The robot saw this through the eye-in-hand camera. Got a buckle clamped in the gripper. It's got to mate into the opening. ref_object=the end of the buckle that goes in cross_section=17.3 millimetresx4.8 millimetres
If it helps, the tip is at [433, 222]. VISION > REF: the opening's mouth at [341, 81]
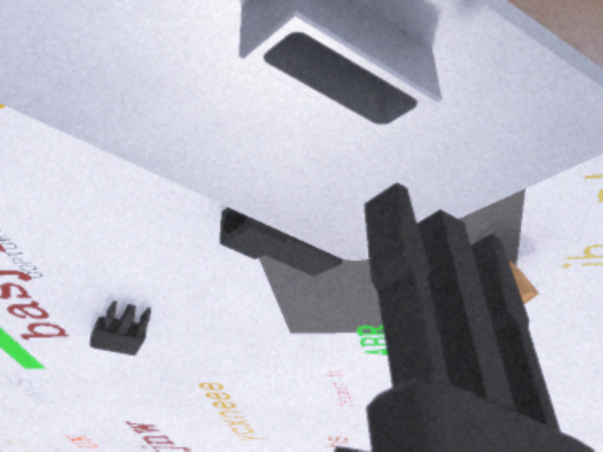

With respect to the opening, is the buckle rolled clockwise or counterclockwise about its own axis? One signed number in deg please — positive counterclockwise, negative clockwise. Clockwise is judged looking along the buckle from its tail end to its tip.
1
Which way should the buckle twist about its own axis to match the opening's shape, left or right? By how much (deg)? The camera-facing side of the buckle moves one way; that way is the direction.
1° right
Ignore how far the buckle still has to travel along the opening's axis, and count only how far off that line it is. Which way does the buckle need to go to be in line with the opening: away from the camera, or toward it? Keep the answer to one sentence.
It needs to go toward the camera.
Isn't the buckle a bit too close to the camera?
No
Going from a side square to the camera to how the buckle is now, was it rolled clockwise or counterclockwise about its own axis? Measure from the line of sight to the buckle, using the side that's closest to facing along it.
counterclockwise
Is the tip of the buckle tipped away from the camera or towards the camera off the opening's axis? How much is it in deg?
5° away
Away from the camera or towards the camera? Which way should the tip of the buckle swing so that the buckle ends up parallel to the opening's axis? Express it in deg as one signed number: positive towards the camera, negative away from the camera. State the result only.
5
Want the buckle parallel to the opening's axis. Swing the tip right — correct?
yes
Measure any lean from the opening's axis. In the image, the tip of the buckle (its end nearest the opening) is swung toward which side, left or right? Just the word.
left
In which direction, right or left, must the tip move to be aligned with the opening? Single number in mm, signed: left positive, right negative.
8
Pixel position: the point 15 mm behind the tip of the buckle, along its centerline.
[466, 361]
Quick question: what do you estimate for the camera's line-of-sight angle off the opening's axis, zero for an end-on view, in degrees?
50
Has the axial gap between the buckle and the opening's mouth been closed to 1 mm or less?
no
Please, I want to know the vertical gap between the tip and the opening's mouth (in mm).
12
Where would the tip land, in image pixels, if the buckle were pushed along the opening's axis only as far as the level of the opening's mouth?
[418, 130]
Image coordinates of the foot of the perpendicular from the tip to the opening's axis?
[349, 174]
